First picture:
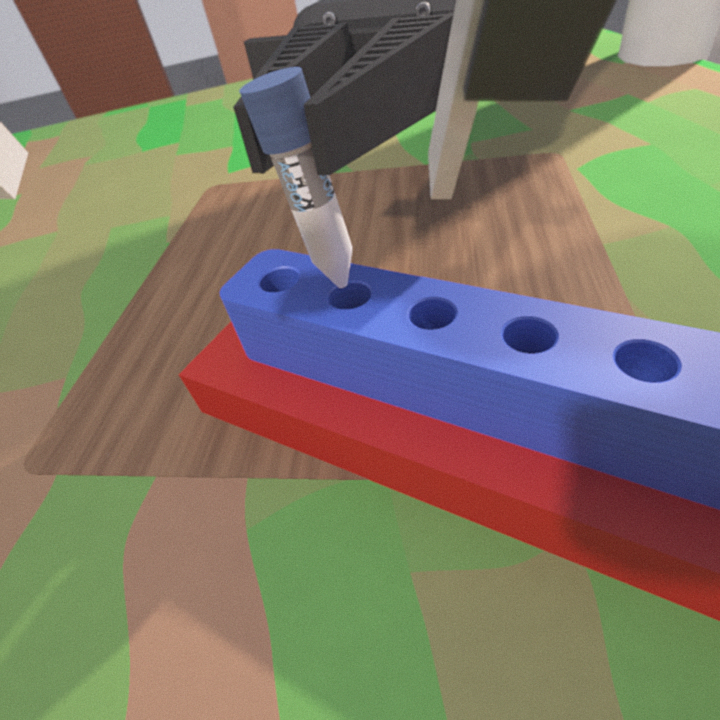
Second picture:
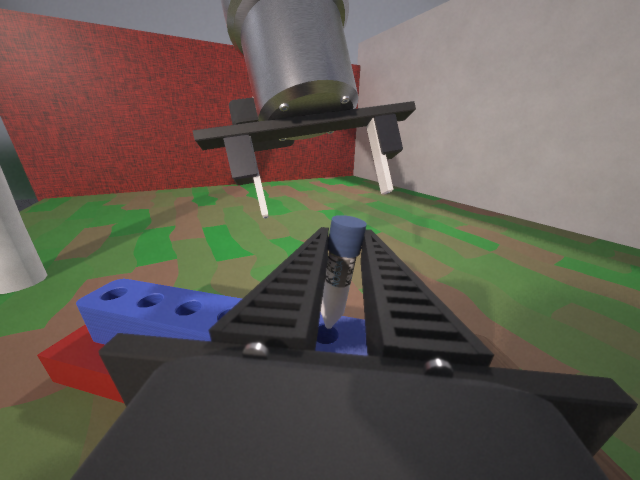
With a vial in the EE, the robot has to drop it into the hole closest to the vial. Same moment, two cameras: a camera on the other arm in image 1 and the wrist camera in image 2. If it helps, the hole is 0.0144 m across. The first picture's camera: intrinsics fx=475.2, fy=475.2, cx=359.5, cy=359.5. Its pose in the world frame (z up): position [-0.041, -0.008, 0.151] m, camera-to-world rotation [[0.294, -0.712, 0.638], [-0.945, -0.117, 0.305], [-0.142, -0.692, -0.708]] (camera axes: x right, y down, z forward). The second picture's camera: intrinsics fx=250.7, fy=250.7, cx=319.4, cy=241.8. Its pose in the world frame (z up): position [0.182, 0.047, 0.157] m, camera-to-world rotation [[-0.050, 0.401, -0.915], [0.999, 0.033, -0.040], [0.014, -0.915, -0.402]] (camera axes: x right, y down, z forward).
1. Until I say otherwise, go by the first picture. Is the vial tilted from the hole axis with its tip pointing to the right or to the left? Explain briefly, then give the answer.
Tip at (342, 284)
50 mm back along its center line: (287, 129)
If it were straight, that would be at (309, 126)
The difference has a component of 22.2 px to the left
At about 3.9 px/mm, that's 22.2 / 3.9 = 5.7 mm
Its upper end leans asin(5.7 / 50) = 7° that way, so its tip points to the right
Answer: right
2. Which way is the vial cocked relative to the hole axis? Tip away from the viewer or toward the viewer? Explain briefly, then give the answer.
If it were straight, the vial would be seen about 54° from end-on
It's seen about 57° from end-on
Its upper end leans 57 - 54 = 3° away from the viewer, so its tip points toward the viewer
Answer: toward
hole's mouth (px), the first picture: (349, 294)
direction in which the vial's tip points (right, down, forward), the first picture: [0.26, 0.70, 0.67]
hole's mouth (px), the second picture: (325, 333)
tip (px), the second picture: (328, 326)
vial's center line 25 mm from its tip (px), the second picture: (335, 288)
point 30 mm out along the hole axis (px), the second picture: (326, 287)
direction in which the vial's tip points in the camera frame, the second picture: [-0.14, 0.91, 0.40]
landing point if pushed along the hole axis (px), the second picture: (328, 332)
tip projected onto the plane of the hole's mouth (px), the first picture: (344, 295)
